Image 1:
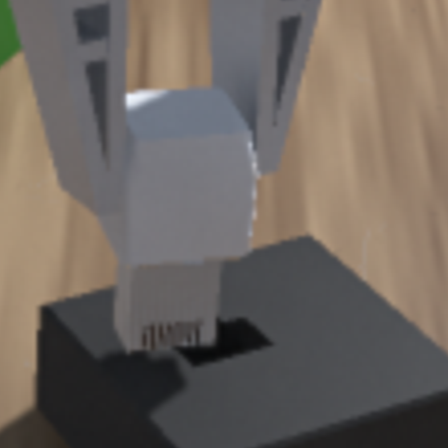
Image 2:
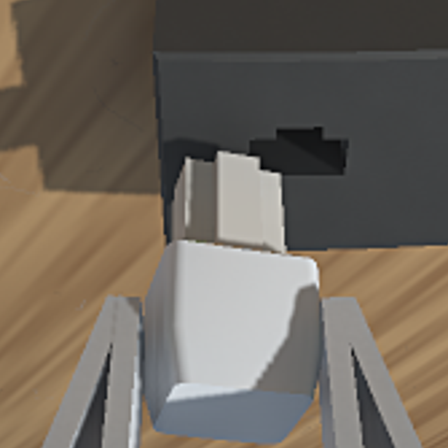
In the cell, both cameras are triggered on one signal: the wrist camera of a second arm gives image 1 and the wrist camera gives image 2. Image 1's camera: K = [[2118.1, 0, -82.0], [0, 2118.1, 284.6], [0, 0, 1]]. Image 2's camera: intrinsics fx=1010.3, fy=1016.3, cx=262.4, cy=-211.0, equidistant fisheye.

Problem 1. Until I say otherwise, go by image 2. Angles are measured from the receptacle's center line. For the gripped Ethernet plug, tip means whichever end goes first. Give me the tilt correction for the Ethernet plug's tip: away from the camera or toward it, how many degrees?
Toward the camera, 2°
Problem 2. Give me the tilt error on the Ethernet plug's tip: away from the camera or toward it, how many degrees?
Away from the camera, 2°
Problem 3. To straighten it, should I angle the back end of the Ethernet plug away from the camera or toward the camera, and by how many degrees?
Away from the camera, 2 degrees
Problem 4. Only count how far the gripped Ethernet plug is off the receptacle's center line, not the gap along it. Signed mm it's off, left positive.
9 mm
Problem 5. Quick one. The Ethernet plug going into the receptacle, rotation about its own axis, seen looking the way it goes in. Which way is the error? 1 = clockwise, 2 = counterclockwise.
1
